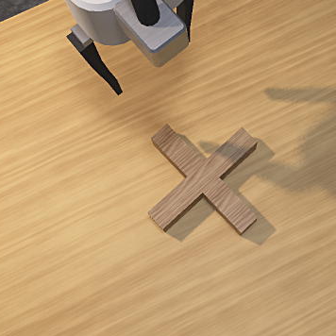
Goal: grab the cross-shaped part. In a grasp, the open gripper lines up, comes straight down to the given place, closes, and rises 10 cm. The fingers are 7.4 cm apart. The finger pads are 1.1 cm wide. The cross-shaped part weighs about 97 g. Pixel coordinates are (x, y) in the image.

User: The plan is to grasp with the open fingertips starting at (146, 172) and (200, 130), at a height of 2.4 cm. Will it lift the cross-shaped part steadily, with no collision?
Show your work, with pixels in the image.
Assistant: Way in: clear.
The fingers overlap it by 0.3 cm from their tips.
Width at the pads: 2.4 cm
Once gripped, the pads press on it about 5° from head-on.
Weight: about 97 g
Center of mass: (203, 179), 4.3 cm horizontally from the middle of where it's gripped
The pads can hold that.
Answer: Yes.
